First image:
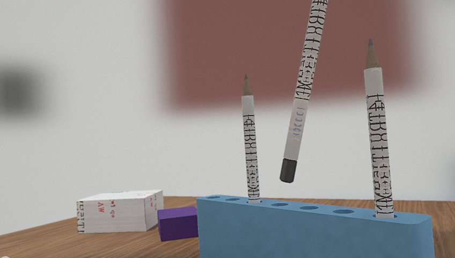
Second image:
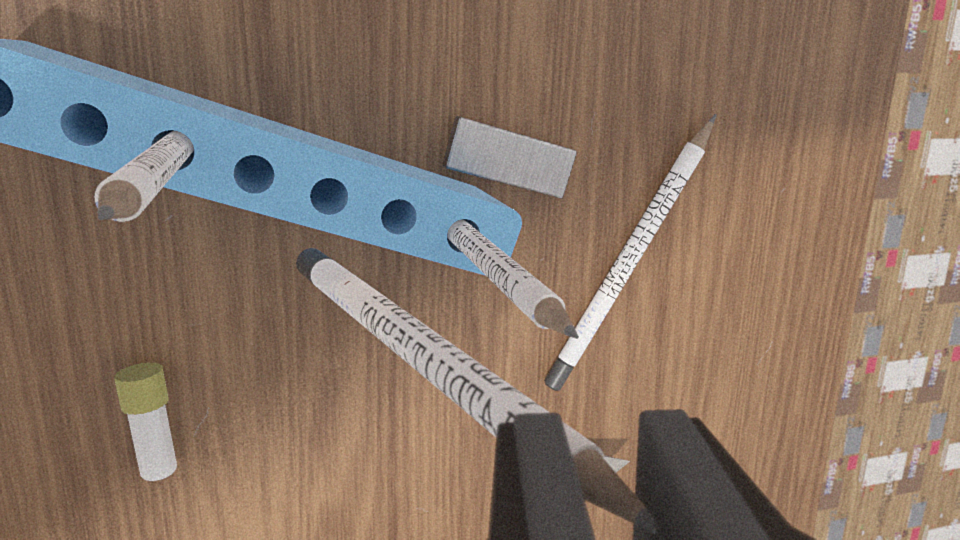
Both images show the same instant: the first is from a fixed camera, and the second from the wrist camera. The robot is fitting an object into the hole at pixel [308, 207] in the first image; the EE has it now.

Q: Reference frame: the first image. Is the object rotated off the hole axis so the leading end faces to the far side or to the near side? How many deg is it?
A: 5° to the far side
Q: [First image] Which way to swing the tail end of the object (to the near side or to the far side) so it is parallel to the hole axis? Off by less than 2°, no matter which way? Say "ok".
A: Far side
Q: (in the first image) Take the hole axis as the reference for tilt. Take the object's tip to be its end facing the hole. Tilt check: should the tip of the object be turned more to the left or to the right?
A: right
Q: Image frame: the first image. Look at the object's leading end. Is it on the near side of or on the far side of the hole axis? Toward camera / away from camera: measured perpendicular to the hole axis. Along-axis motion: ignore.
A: Near side
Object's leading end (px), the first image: [286, 181]
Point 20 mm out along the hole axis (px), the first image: [306, 173]
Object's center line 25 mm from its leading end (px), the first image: [294, 137]
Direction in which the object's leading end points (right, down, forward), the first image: [-0.16, 0.98, 0.10]
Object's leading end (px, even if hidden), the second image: [309, 261]
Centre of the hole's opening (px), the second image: [329, 196]
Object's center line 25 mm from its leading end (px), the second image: [342, 286]
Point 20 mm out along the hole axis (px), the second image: [335, 209]
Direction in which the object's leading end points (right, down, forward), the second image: [-0.53, -0.26, 0.81]
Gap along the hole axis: 17 mm
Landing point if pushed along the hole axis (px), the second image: [306, 246]
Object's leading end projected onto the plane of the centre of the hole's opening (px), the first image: [288, 212]
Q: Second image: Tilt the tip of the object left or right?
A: Right
